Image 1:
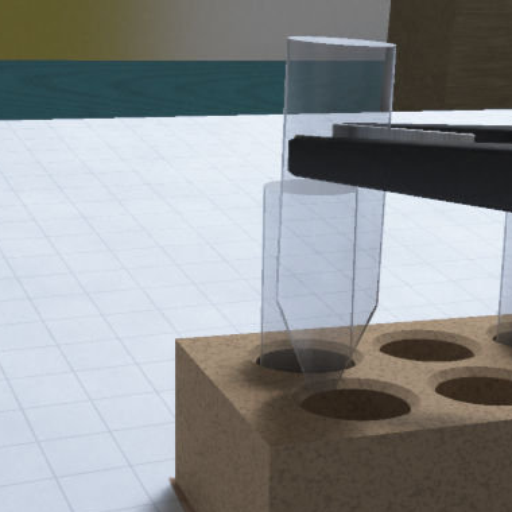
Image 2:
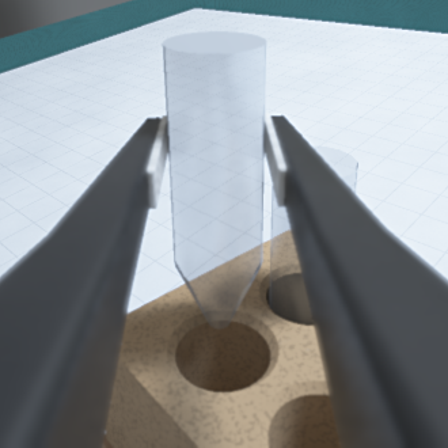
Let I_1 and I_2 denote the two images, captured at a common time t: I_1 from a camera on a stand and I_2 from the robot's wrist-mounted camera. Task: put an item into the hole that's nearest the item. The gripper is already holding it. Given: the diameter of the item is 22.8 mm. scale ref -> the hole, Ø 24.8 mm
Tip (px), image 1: (321, 388)
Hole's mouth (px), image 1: (356, 398)
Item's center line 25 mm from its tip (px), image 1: (327, 281)
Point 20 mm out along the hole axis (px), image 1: (360, 312)
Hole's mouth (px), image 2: (222, 347)
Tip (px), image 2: (219, 321)
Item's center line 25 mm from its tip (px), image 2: (217, 242)
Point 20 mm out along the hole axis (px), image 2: (221, 282)
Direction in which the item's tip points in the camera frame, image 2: [0.02, 0.93, 0.36]
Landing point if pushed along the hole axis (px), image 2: (219, 325)
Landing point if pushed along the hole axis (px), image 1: (321, 394)
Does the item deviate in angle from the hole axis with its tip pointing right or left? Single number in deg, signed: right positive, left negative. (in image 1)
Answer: -1
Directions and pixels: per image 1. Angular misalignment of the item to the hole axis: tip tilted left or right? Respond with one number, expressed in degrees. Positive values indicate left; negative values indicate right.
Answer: 1
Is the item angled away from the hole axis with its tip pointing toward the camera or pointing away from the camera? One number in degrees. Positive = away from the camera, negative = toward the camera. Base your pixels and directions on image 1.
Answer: 0
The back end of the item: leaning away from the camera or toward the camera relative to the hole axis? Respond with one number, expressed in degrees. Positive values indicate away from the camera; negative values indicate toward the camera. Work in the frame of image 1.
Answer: 0
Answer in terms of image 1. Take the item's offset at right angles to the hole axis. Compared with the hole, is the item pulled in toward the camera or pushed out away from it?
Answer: Pushed out
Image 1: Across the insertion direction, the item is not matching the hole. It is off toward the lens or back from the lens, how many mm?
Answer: Back from the lens, 1.7 mm.
